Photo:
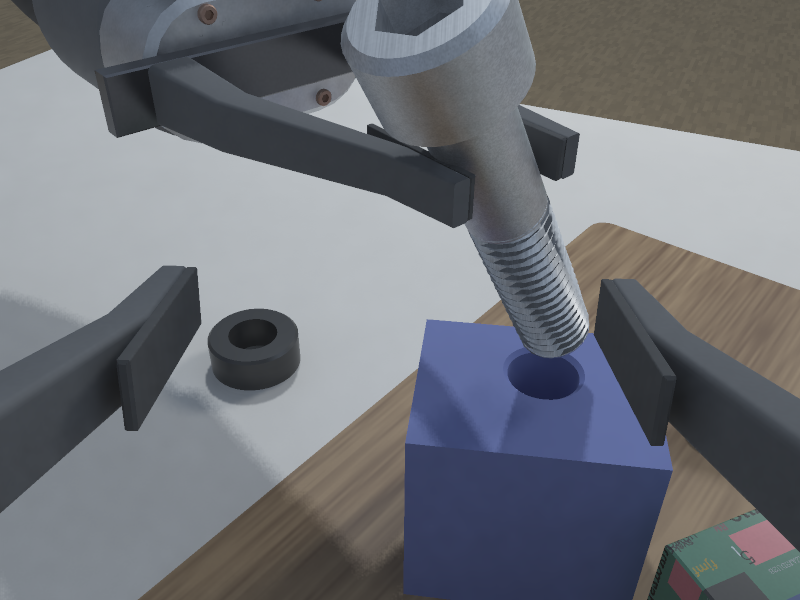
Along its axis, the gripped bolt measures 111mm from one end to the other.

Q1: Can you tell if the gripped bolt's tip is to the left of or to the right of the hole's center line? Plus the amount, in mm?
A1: 1.2 mm right

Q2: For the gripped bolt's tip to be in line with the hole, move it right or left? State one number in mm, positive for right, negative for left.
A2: -1.2

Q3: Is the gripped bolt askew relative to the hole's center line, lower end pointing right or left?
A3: right

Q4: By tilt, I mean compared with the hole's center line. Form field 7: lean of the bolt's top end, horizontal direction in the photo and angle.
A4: Left, 16°

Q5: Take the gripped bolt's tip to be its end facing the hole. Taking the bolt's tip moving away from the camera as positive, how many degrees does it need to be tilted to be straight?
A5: -24°

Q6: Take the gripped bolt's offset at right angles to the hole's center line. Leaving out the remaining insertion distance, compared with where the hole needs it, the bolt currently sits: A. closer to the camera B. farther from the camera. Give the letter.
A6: B

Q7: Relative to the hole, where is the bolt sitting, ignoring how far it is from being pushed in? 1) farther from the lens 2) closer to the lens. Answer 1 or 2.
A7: 1

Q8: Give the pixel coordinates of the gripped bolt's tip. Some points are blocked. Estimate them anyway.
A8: (554, 328)

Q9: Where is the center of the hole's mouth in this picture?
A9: (543, 371)

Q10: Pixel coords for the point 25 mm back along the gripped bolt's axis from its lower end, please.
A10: (534, 279)

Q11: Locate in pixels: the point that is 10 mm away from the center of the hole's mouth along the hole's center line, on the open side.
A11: (547, 344)

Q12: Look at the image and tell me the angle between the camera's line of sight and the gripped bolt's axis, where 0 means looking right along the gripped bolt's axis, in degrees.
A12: 32

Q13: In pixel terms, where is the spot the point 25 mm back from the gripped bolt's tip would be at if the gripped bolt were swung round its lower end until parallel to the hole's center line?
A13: (566, 253)

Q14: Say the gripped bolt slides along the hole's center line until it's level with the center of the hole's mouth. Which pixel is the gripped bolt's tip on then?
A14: (549, 364)
